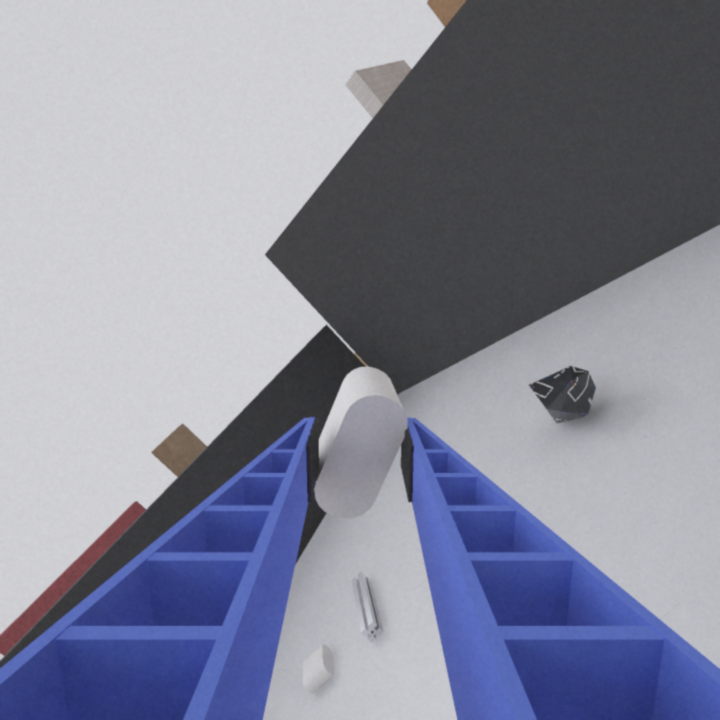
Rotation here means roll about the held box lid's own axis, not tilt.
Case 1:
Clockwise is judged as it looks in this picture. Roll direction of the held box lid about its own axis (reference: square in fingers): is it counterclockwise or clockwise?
clockwise
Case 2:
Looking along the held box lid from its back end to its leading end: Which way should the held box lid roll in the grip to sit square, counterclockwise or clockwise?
counterclockwise
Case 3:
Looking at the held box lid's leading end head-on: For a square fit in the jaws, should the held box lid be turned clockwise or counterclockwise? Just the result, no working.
clockwise
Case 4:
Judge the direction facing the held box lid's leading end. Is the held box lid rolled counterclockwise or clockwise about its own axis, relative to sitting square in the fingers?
counterclockwise
